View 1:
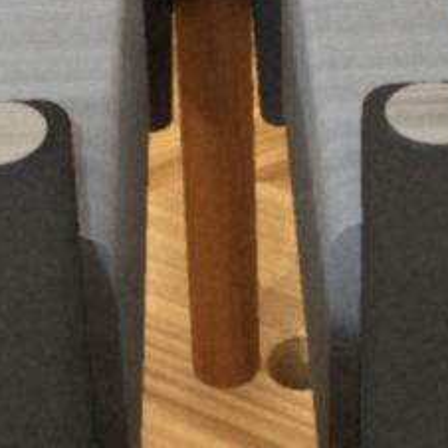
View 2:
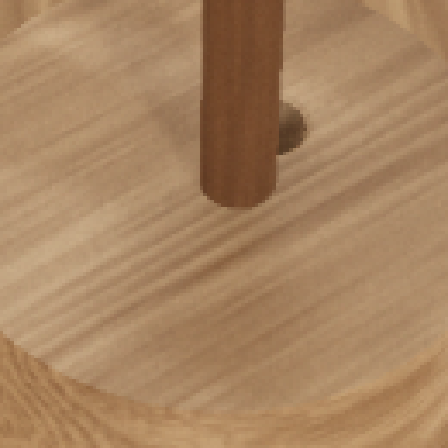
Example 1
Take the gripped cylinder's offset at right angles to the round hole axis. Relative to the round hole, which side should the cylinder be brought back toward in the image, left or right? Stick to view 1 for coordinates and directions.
Right

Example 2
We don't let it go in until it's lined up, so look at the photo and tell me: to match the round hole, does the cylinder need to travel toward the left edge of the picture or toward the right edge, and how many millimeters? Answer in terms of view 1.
Toward the right edge, 7 mm

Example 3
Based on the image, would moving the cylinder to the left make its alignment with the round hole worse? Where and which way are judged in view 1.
Yes

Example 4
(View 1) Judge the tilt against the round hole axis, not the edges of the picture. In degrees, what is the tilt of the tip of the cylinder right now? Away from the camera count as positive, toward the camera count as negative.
-2.1°

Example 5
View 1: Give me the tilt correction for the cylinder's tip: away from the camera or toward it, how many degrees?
Away from the camera, 2.1°

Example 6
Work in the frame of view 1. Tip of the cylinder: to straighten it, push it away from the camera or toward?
Away
